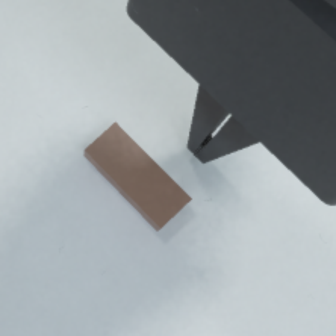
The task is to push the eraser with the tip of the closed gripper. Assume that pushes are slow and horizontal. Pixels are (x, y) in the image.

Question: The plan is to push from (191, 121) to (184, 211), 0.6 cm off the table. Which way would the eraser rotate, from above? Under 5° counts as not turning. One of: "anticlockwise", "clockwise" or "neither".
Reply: clockwise
